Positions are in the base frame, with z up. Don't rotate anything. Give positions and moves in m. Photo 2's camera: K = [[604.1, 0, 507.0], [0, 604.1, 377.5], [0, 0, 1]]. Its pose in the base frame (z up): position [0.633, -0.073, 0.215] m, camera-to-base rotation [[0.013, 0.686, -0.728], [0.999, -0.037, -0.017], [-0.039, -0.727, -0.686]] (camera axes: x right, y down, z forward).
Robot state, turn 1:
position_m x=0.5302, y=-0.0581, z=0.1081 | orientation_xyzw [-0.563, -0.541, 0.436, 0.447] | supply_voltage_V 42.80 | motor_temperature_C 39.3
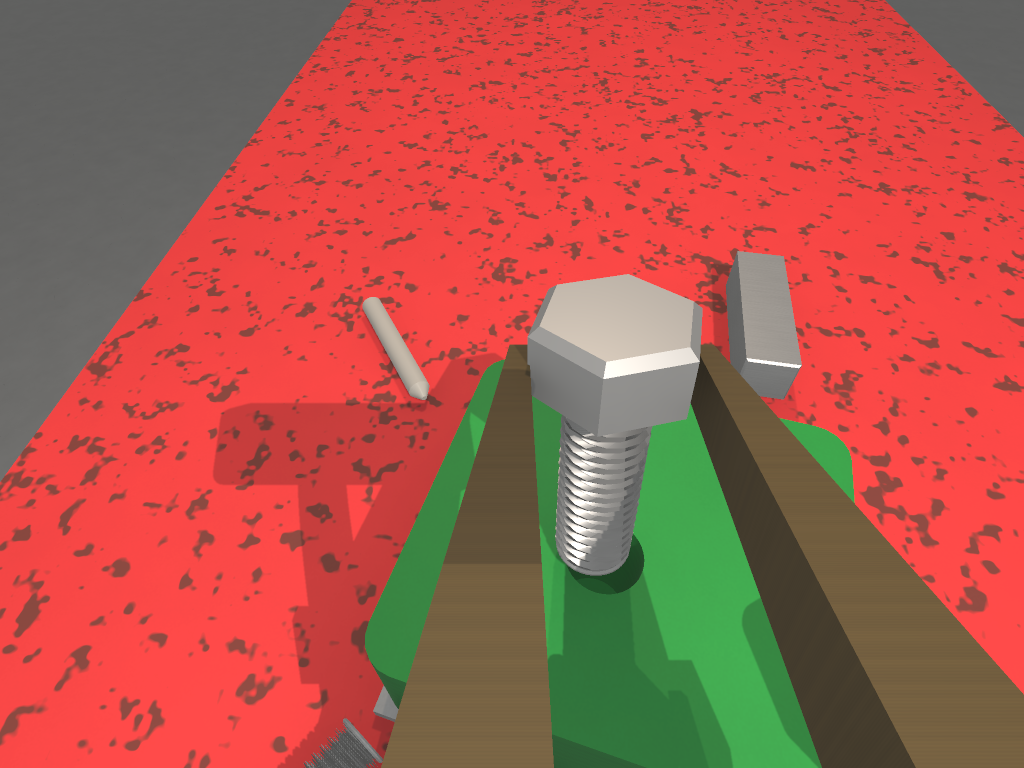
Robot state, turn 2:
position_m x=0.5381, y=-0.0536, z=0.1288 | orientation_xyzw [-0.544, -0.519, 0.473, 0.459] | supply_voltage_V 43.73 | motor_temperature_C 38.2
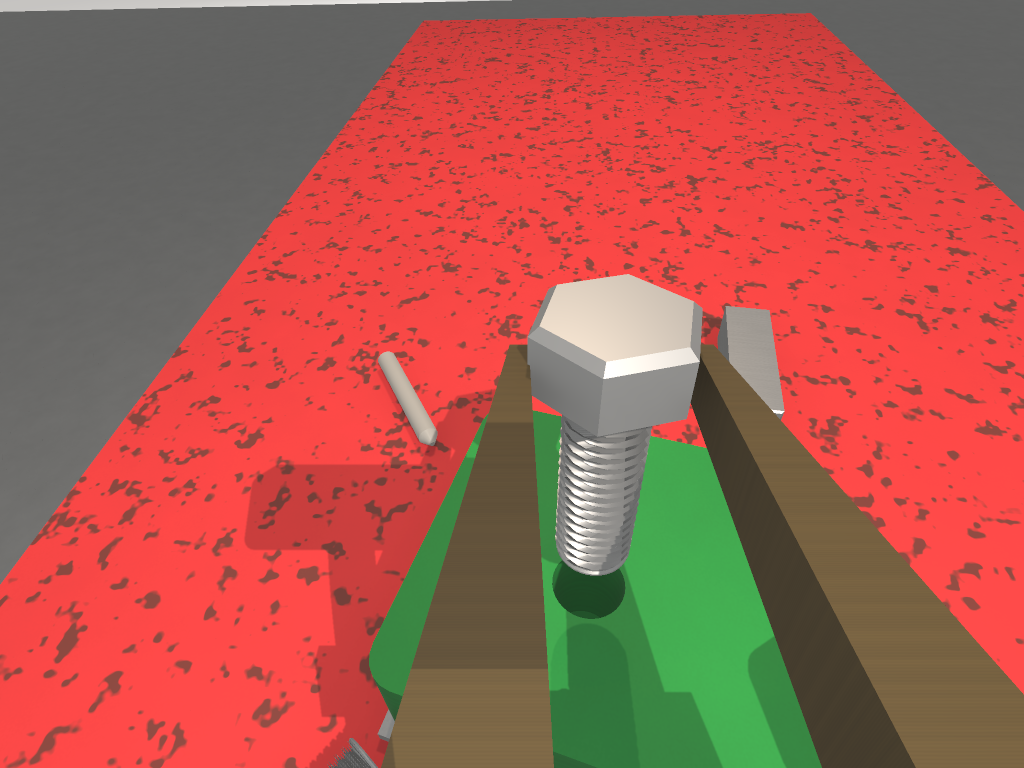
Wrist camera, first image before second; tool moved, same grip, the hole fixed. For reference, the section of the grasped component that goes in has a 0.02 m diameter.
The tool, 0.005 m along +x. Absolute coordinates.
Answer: x=0.5431, y=-0.0536, z=0.1288
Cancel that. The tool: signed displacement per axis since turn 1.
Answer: x=0.0079, y=0.0045, z=0.0207
